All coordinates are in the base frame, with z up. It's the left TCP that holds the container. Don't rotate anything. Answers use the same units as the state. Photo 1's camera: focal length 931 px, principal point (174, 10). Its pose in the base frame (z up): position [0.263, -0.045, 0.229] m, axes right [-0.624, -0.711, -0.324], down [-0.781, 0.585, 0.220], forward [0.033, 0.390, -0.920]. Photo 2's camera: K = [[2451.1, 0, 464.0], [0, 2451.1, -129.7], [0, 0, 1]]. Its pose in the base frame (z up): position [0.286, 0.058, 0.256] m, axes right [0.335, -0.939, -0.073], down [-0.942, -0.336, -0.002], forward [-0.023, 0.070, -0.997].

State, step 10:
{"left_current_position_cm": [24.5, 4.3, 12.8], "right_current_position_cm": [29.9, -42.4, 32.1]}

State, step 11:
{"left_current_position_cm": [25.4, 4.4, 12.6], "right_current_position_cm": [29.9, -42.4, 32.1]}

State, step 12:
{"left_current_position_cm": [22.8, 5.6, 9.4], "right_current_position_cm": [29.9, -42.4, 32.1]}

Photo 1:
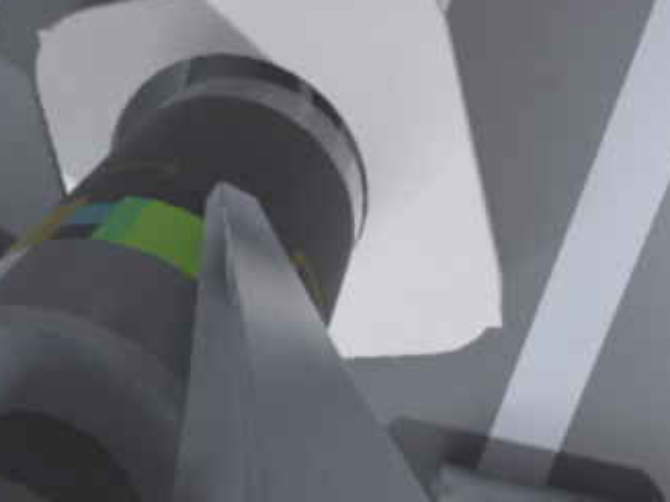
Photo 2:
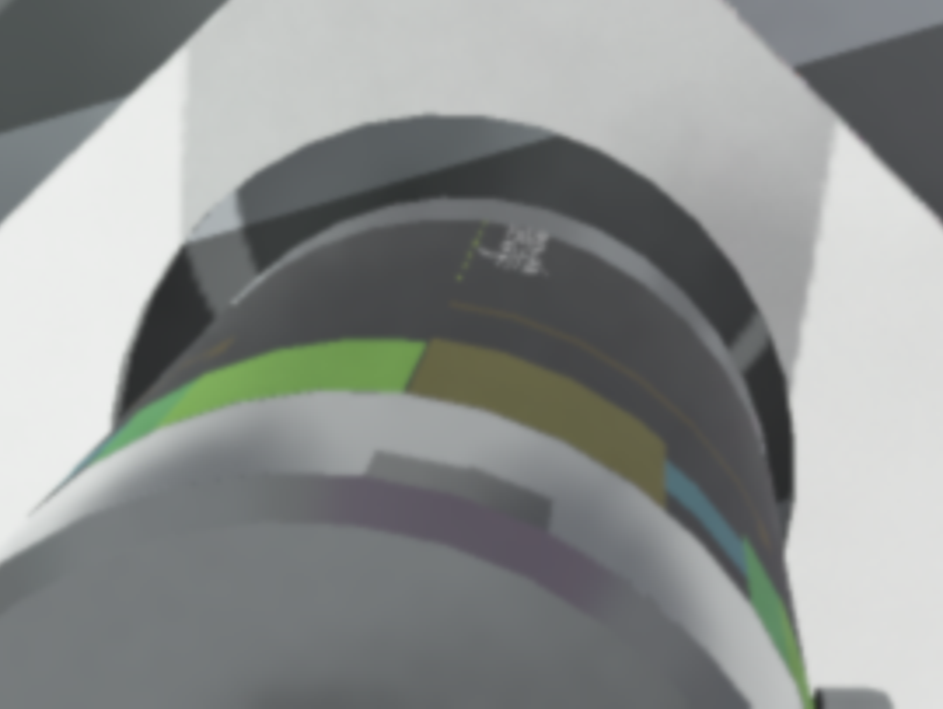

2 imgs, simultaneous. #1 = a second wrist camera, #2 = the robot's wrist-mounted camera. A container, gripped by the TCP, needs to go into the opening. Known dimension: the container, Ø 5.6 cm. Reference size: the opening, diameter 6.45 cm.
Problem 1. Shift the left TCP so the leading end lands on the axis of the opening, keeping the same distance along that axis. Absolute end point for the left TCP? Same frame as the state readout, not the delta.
[23.0, 5.9, 9.4]
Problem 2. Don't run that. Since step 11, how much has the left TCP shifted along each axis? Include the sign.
[-2.6, 1.2, -3.2]
